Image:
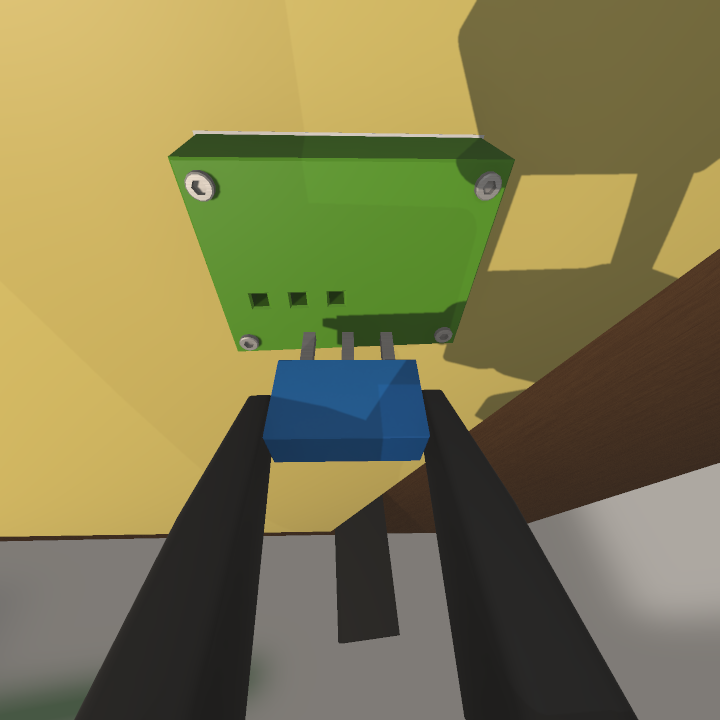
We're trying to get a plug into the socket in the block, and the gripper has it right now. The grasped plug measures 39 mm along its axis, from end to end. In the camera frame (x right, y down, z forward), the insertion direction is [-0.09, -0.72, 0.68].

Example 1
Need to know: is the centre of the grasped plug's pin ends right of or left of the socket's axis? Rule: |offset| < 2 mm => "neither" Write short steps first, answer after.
Leading end at (348, 335), socket at (298, 300)
Gap along the axis ≈ 9.3 mm
Pushed straight in, it lands at (346, 317)
Its miss has a component of 47.1 px right
Scale that way ≈ 3.07 px/mm
Offset = 47.1 / 3.07 = 15.3 mm
Answer: right

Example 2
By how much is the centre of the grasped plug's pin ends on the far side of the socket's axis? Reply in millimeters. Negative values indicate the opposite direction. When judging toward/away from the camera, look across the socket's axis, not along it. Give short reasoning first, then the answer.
Leading end at (348, 335), socket at (298, 300)
Gap along the axis ≈ 9.3 mm
Pushed straight in, it lands at (346, 317)
Its miss has a component of 17.0 px away from the camera
Scale that way ≈ 2.47 px/mm
Offset = 17.0 / 2.47 = 6.9 mm
Answer: 6.9

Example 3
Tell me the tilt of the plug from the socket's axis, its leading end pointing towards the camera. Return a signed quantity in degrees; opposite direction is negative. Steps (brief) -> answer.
Leading end at (348, 335)
30 mm back along its center line: (347, 419)
If it were straight, that would be at (355, 415)
The difference has a component of 3.3 px away from the camera
At about 2.22 px/mm, that's 3.3 / 2.22 = 1.5 mm
Its rear end leans asin(1.5 / 30) = 3° that way, so its leading end points towards the camera
Answer: 3

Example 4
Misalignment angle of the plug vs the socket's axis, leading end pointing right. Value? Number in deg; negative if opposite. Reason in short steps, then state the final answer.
Leading end at (348, 335)
30 mm back along its center line: (347, 419)
If it were straight, that would be at (355, 415)
The difference has a component of 7.7 px left
At about 3.94 px/mm, that's 7.7 / 3.94 = 2.0 mm
Its rear end leans asin(2.0 / 30) = 4° that way, so its leading end points right
Answer: 4

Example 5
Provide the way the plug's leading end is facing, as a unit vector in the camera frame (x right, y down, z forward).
[-0.02, -0.76, 0.65]
